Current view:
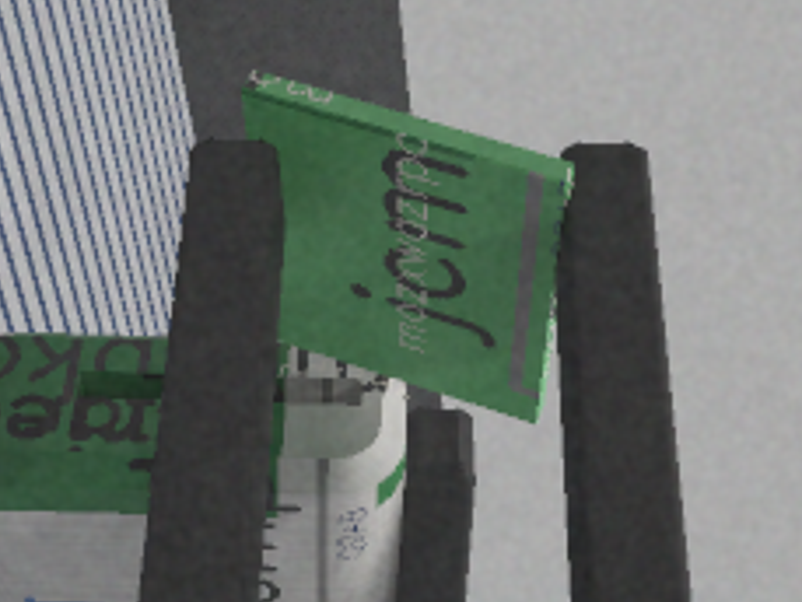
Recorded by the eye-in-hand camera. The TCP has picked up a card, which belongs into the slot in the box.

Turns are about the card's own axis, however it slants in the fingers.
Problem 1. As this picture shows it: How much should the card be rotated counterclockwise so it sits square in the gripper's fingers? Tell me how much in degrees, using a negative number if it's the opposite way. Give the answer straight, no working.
+20
